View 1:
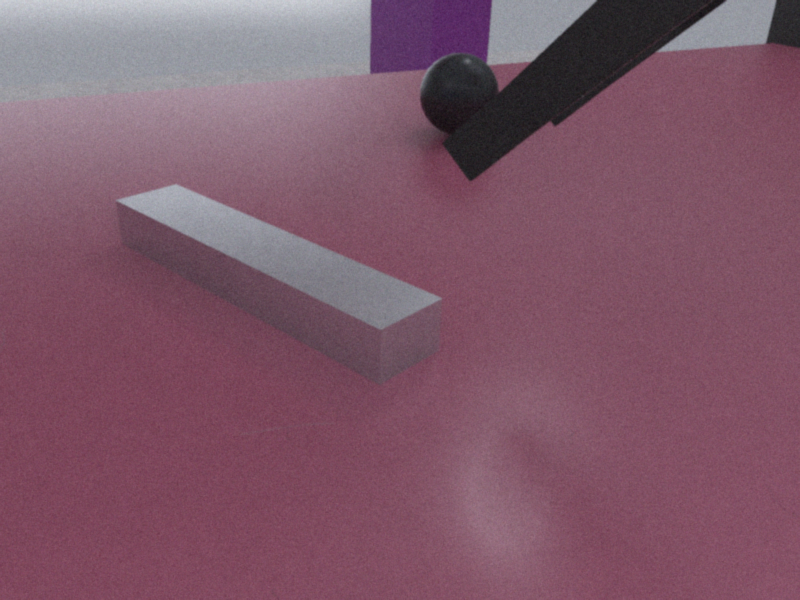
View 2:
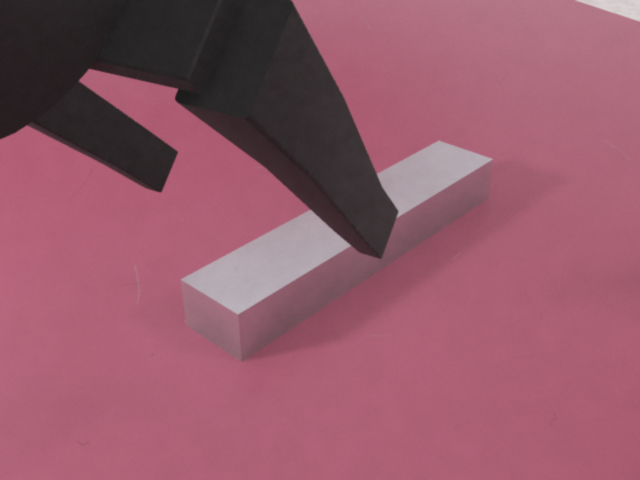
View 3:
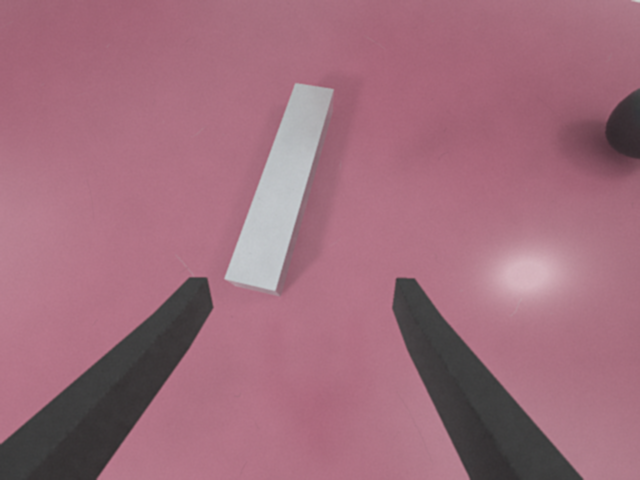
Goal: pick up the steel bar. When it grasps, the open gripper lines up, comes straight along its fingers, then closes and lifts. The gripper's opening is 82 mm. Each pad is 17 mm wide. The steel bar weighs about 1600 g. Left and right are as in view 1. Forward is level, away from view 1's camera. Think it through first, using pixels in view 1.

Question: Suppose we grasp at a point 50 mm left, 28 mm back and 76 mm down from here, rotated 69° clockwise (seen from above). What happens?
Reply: Open fingertips: [283, 316] and [477, 335]
Their height above the table: 19 mm
Way in: clear.
The fingers overlap it by 15 mm from their tips.
They meet a corner or a slope.
That's too steep for friction to hold.
Answer: It slips out as the fingers close.
